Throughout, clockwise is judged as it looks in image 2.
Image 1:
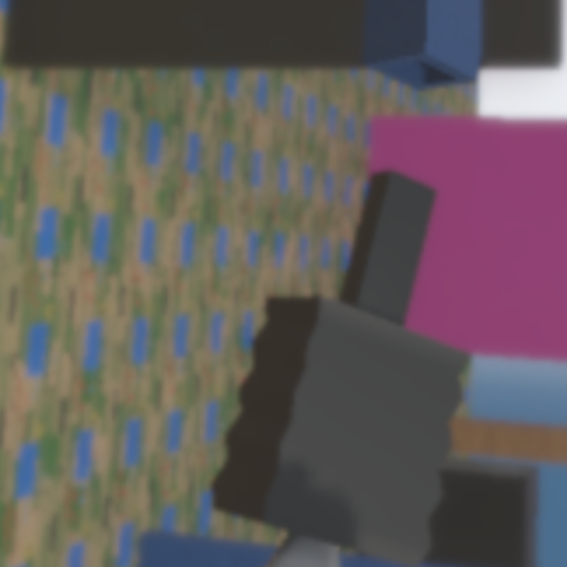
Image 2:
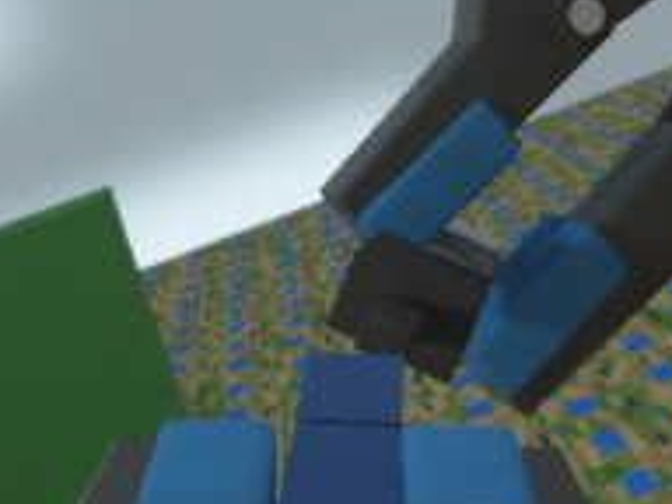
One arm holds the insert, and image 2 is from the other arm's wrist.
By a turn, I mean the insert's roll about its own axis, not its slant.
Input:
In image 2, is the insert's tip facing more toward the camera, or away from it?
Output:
toward
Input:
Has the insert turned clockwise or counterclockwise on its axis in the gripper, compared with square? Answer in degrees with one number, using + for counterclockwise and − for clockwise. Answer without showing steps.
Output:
29
